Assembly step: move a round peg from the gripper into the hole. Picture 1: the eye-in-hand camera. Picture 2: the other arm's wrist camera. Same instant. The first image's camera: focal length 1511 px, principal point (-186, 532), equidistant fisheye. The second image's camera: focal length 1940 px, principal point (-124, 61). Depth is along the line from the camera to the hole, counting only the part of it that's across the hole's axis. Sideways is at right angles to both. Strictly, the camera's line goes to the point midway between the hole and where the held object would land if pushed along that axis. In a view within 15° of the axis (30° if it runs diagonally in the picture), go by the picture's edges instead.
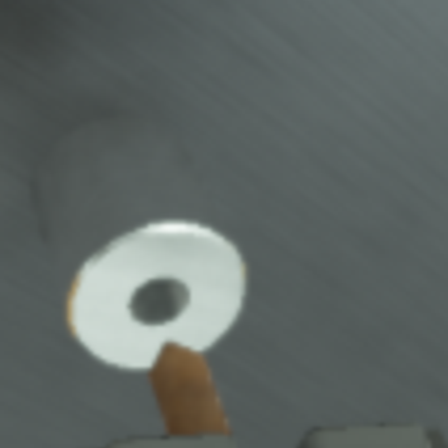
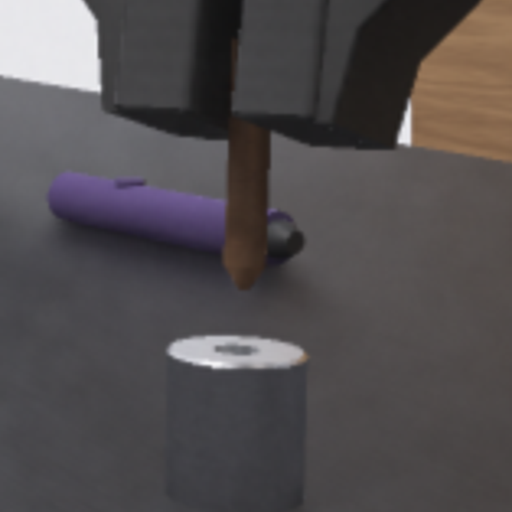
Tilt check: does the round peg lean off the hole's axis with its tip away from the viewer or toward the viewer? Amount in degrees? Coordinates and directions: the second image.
3.1° toward
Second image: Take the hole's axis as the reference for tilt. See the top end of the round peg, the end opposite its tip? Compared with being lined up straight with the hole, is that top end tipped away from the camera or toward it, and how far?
Away from the camera, 3.1 degrees.
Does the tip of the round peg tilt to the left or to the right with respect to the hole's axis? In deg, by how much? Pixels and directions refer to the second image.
0.9° left
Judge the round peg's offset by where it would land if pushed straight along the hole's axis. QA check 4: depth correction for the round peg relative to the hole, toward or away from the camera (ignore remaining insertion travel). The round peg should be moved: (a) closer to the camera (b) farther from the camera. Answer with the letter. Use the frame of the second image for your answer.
b
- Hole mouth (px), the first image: (159, 301)
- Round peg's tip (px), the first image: (168, 344)
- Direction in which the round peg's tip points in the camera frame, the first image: [-0.09, -0.78, 0.62]
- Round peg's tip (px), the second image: (243, 290)
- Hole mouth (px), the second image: (236, 349)
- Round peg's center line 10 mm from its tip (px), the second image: (247, 199)
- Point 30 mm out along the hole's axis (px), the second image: (242, 81)
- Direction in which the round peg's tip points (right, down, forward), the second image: [-0.03, 1.00, 0.02]
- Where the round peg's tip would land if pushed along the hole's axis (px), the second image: (242, 353)
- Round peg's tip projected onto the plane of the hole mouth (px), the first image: (146, 288)
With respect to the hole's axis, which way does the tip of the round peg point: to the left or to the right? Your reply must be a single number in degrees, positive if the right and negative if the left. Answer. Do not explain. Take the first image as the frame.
0.9
